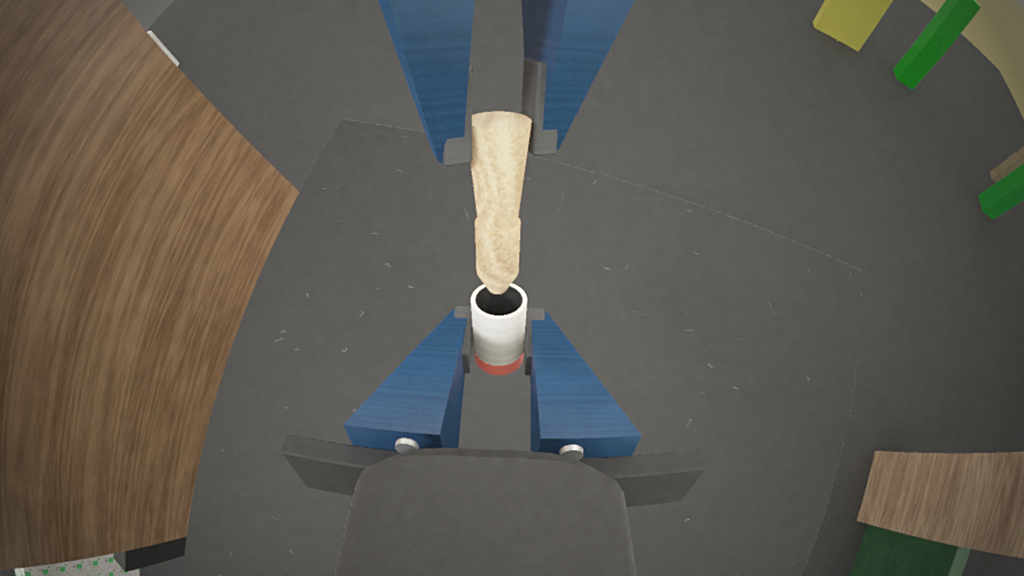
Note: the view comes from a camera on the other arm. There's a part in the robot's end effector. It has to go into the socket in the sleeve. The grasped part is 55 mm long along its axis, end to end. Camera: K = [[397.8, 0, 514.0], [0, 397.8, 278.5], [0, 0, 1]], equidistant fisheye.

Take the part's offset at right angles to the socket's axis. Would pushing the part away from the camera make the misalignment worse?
Yes
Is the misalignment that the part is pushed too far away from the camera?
Yes
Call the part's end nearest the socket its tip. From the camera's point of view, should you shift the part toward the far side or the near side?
The near side
